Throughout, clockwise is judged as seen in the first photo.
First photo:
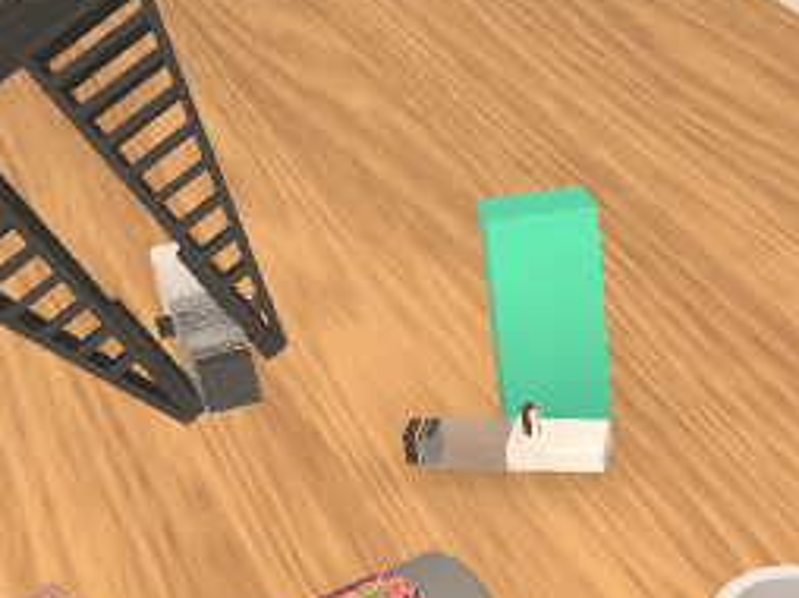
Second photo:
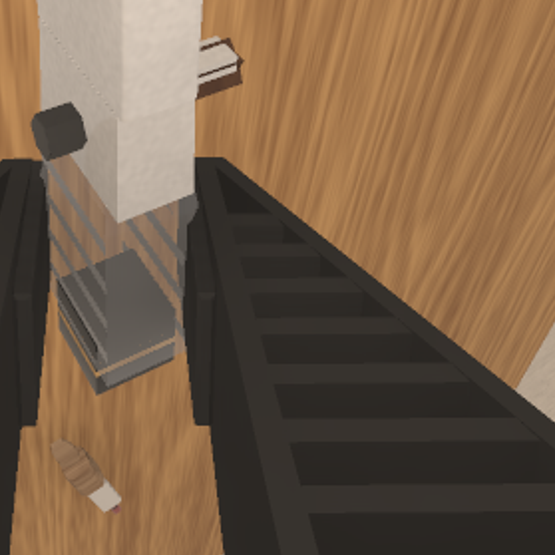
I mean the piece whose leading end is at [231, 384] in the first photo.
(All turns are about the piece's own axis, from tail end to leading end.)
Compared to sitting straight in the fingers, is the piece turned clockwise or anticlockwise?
clockwise
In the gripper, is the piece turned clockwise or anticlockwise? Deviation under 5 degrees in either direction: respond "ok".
clockwise
